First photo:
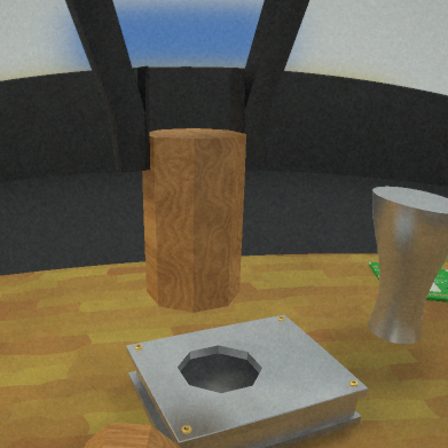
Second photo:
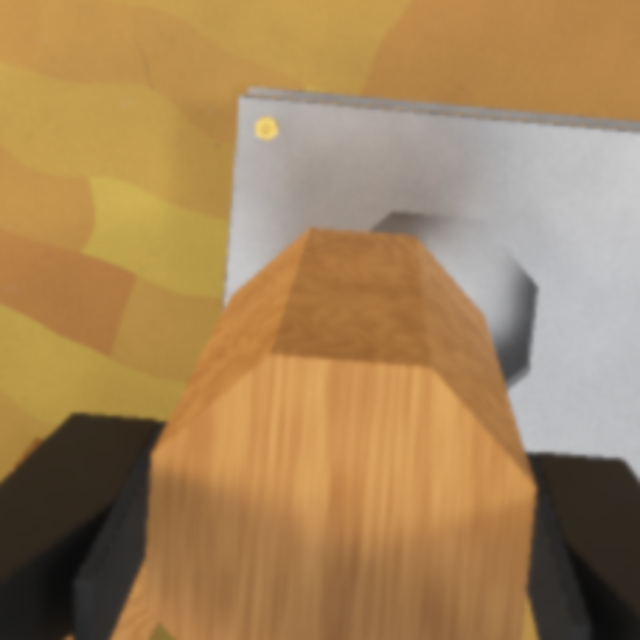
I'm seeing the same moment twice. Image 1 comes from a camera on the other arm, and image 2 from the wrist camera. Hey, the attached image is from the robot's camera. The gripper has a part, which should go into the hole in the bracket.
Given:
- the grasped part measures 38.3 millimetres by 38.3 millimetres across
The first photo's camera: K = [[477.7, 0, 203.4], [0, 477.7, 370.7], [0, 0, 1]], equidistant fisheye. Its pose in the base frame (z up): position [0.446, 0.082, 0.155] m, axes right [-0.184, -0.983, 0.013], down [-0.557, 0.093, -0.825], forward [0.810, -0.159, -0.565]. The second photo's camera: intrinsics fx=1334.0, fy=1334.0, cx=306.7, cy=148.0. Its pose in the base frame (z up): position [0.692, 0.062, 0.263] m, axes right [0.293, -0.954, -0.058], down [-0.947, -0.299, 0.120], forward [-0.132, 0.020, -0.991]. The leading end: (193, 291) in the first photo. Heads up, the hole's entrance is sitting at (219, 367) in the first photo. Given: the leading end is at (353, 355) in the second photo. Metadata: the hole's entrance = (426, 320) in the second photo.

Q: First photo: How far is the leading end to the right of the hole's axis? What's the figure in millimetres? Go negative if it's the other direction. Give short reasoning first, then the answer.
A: Leading end at (193, 291), hole at (219, 367)
Gap along the axis ≈ 41.8 mm
Pushed straight in, it lands at (192, 368)
Its miss has a component of 27.0 px to the left
Scale that way ≈ 2.03 px/mm
Offset = 27.0 / 2.03 = 13.3 mm
Final answer: -13.3

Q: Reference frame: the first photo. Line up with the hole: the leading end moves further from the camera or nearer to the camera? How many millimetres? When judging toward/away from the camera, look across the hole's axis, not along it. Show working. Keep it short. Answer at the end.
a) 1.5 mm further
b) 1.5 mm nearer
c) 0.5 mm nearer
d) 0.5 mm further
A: The first photo: leading end at (193, 291), hole at (219, 367)
The second photo: leading end at (353, 355), hole at (426, 320)
Let g be the gap along the axis, d the offset away from the first photo's camera, and s the offset to the right in the first photo
s ≈ -13.3 mm
In the first photo it looks 33.5 mm out along the axis: 0.83 g + 0.56 d + 0.02 s = 33.5
In the second photo it looks 4.0 mm out along the axis: 0.25 g - 0.78 d + 0.57 s = 4.0
Solving: g = 41.7 mm, d = -1.5 mm
Final answer: a

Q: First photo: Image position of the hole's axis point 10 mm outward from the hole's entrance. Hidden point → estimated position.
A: (220, 350)

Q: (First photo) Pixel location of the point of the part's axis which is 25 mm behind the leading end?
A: (193, 238)

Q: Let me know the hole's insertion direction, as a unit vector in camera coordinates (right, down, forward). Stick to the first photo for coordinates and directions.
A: [-0.01, 0.83, 0.56]

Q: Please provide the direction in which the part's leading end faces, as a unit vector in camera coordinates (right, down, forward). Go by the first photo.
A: [-0.01, 0.83, 0.56]

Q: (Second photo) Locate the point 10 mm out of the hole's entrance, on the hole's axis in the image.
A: (428, 334)

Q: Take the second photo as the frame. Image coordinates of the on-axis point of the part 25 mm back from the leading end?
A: (349, 406)

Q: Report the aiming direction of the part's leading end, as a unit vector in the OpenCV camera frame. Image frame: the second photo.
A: [0.06, -0.12, 0.99]

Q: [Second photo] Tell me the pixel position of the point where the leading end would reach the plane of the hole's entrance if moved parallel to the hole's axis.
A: (359, 292)

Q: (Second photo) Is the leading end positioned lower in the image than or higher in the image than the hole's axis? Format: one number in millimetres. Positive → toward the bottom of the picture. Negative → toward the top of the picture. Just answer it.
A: -5.0

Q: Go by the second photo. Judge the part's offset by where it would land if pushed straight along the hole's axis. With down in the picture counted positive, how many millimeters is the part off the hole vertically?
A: -5.0 mm
